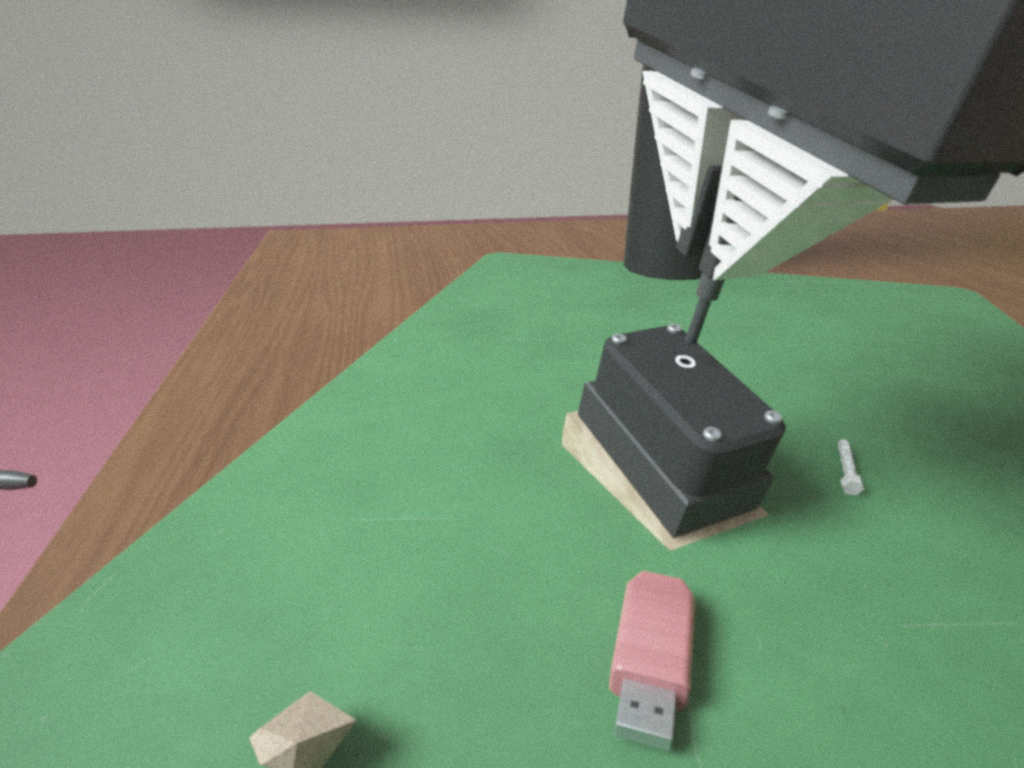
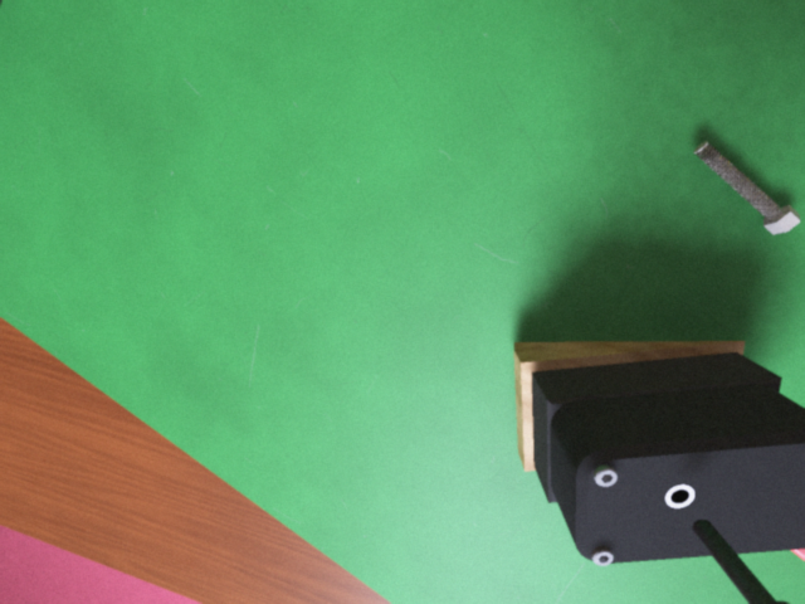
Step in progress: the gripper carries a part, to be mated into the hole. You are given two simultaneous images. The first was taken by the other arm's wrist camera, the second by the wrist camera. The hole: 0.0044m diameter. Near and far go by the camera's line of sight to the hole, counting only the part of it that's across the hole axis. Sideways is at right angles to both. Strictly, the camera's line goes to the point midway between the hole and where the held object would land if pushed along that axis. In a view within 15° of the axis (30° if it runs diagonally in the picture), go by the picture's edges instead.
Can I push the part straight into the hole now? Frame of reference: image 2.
Yes. It's lined up and straight, so push it straight in.
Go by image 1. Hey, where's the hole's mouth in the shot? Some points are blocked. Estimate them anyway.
(685, 361)
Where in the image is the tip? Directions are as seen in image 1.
(690, 342)
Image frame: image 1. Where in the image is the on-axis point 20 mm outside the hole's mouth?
(702, 310)
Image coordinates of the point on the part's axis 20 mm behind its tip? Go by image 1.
(709, 289)
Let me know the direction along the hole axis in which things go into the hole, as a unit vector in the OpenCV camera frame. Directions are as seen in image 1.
[-0.10, 0.78, 0.62]
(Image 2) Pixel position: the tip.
(699, 524)
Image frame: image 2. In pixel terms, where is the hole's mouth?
(679, 496)
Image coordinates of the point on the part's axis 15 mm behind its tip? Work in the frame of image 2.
(758, 597)
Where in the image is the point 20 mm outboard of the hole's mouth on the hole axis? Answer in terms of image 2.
(749, 582)
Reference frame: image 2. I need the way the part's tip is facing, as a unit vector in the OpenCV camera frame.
[0.00, -0.31, 0.95]
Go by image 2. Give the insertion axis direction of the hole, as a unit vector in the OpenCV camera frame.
[0.01, -0.30, 0.95]
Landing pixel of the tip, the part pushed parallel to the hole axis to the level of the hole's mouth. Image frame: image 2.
(677, 496)
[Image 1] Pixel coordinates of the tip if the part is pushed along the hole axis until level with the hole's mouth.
(684, 360)
